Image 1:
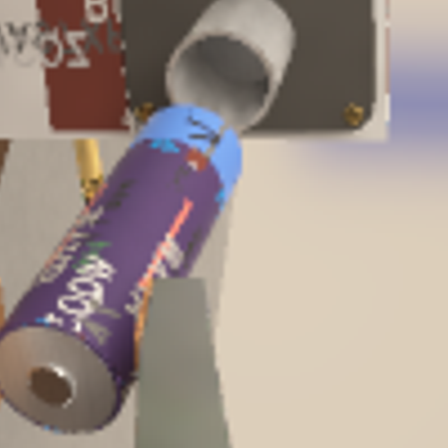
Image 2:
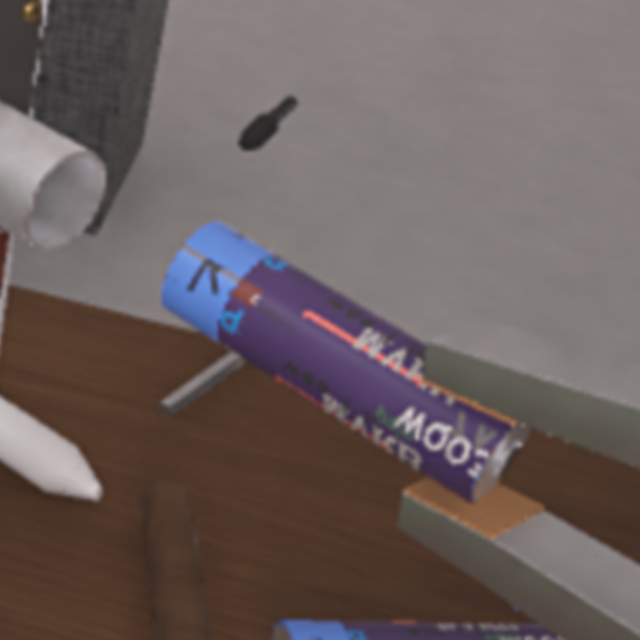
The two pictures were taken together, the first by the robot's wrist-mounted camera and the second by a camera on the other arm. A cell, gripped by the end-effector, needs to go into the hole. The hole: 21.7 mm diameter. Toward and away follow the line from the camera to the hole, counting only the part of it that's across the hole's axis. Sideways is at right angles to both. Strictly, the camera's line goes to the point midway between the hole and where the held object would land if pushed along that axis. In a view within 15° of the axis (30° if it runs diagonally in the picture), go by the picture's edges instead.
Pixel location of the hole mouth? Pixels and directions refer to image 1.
(219, 82)
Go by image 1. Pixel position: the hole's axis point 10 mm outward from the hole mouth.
(211, 97)
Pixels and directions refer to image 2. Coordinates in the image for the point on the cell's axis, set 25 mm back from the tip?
(295, 328)
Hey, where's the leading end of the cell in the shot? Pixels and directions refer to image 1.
(190, 153)
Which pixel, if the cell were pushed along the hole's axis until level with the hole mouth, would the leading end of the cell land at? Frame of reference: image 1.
(220, 98)
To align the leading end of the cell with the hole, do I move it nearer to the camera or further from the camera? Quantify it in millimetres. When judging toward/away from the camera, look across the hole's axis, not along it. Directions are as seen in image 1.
Nearer, 3 mm
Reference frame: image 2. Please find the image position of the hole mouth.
(65, 202)
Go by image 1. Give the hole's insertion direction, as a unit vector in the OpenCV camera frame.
[0.13, -0.47, 0.87]
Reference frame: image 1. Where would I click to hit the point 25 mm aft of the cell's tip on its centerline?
(150, 219)
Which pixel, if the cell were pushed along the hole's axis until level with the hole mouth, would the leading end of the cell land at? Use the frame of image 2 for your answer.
(77, 198)
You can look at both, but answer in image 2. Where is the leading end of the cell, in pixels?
(192, 265)
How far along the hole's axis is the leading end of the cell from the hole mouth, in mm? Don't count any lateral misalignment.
33 mm
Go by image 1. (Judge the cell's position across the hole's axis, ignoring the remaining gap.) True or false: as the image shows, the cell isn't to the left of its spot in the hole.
True
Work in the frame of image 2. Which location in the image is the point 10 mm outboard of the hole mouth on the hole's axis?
(99, 222)
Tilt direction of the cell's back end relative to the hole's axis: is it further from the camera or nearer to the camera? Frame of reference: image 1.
Further
